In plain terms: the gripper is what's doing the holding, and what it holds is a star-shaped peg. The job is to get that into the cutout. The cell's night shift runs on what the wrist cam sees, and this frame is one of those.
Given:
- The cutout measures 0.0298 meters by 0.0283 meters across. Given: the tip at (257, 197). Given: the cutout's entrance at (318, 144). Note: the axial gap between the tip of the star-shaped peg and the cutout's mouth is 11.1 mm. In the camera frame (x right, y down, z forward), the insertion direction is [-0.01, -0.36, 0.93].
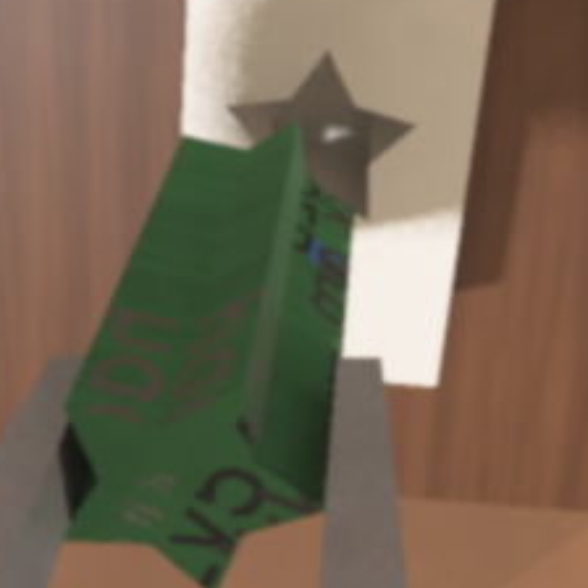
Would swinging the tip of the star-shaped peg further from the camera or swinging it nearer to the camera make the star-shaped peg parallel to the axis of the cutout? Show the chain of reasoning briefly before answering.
If it were straight, the star-shaped peg would be seen about 28° from end-on
It's seen about 31° from end-on
Its tail end leans 31 - 28 = 3° further from the camera, so its tip points nearer to the camera
Final answer: further

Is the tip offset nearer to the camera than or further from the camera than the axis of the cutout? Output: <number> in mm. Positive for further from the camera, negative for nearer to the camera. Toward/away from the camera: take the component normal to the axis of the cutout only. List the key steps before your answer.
Tip at (257, 197), cutout at (318, 144)
Gap along the axis ≈ 11.1 mm
Pushed straight in, it lands at (266, 165)
Its miss has a component of 30.9 px further from the camera
Scale that way ≈ 5.82 px/mm
Offset = 30.9 / 5.82 = 5.3 mm
Final answer: 5.3

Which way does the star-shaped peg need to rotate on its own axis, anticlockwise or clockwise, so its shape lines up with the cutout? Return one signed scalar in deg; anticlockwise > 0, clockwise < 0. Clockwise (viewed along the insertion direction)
21

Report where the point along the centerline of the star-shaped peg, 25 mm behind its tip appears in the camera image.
(232, 296)

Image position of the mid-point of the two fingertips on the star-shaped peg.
(221, 383)

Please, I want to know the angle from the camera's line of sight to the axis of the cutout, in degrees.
24

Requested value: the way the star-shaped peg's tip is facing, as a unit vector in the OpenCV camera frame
[0.00, -0.40, 0.92]

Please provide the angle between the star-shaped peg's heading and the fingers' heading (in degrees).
1
